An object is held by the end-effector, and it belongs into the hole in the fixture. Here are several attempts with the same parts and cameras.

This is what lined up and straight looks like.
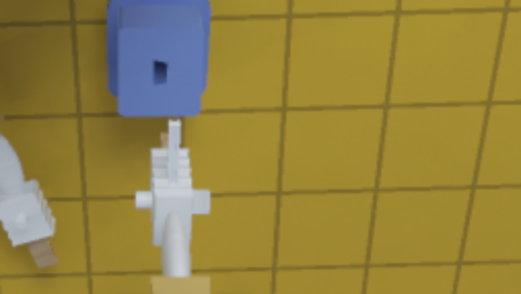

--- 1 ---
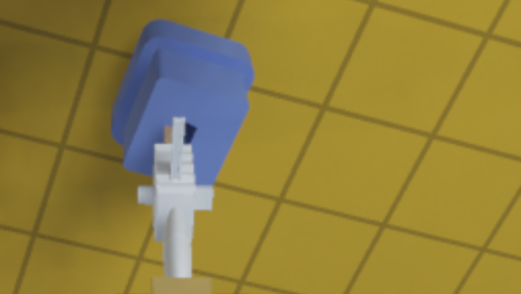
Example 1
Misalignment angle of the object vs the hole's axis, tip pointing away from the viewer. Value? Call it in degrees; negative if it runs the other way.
-1.2

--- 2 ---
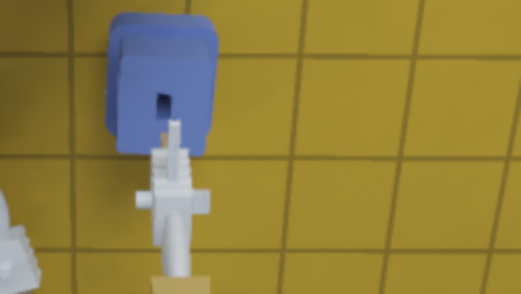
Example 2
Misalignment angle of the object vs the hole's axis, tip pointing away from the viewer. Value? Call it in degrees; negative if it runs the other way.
-5.8

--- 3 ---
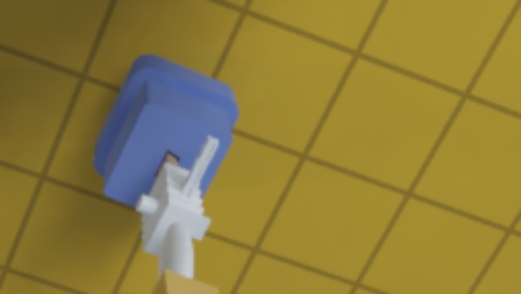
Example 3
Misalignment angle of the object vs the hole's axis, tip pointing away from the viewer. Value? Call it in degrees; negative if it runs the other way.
-0.2
